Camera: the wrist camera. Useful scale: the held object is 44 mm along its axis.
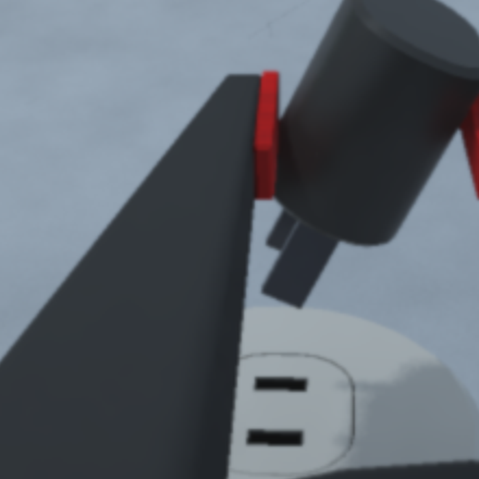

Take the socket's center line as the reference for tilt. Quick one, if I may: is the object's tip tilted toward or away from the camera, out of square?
Away
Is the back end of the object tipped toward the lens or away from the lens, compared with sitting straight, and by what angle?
Toward the lens, 2°
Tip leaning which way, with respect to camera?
Away from the camera.
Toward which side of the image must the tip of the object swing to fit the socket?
Right
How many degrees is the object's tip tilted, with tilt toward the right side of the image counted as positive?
-26°
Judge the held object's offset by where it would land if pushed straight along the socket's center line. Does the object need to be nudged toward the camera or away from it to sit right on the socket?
Toward it
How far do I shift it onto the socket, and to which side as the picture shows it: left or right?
0.9 mm to the left
